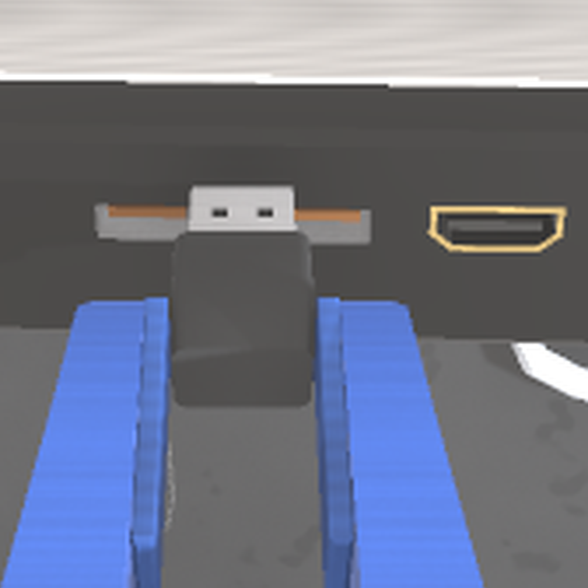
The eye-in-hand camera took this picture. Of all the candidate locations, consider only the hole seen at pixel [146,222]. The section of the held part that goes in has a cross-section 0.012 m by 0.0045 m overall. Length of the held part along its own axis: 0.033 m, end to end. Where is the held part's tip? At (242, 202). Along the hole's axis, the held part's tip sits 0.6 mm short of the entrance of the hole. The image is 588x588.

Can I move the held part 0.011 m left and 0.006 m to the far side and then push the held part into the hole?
Not yet. Swing the held part's rear end 3.9 deg left, pivoting on its tip. Then make that move, and guide it straight in.

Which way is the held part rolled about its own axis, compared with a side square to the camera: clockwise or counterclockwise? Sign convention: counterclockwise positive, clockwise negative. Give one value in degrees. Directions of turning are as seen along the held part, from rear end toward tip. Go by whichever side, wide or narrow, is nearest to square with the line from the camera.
0.0

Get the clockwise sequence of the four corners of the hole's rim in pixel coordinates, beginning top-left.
(94, 204), (196, 206), (197, 240), (97, 238)

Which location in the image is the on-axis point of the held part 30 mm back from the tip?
(242, 357)

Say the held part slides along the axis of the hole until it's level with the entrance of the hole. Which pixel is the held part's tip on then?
(242, 200)
